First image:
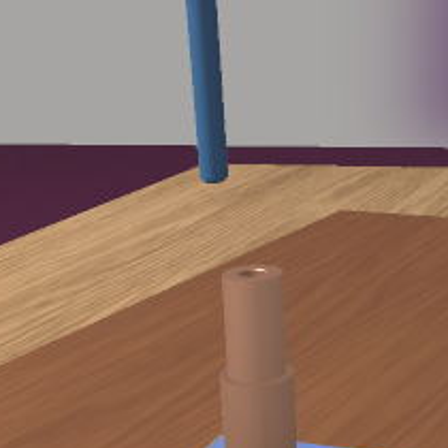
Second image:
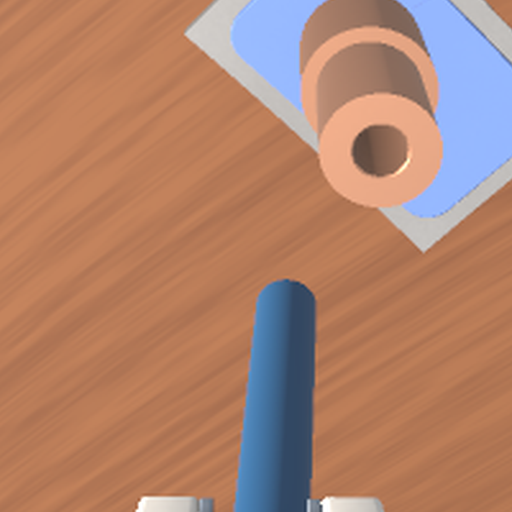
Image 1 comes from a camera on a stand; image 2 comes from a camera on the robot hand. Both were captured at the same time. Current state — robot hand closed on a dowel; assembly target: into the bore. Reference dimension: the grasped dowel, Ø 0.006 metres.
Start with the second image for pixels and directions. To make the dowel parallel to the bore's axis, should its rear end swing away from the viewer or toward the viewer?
toward
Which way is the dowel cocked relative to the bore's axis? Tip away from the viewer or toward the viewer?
toward
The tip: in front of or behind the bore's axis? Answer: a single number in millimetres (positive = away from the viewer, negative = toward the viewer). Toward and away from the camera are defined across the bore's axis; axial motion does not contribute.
7.3
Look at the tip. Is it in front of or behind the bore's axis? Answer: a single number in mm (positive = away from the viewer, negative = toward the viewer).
7.3
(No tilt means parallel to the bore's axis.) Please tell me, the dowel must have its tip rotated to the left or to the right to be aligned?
To the left.
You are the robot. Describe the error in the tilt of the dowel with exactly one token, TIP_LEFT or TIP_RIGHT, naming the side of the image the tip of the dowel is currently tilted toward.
TIP_RIGHT
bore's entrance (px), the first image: (252, 272)
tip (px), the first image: (214, 181)
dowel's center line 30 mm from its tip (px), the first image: (202, 23)
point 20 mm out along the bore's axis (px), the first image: (247, 182)
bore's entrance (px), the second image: (381, 151)
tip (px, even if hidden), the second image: (286, 301)
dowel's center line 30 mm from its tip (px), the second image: (274, 478)
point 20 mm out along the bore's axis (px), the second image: (393, 216)
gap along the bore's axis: 22.9 mm
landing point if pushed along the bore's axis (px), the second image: (288, 216)
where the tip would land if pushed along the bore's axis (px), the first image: (221, 288)
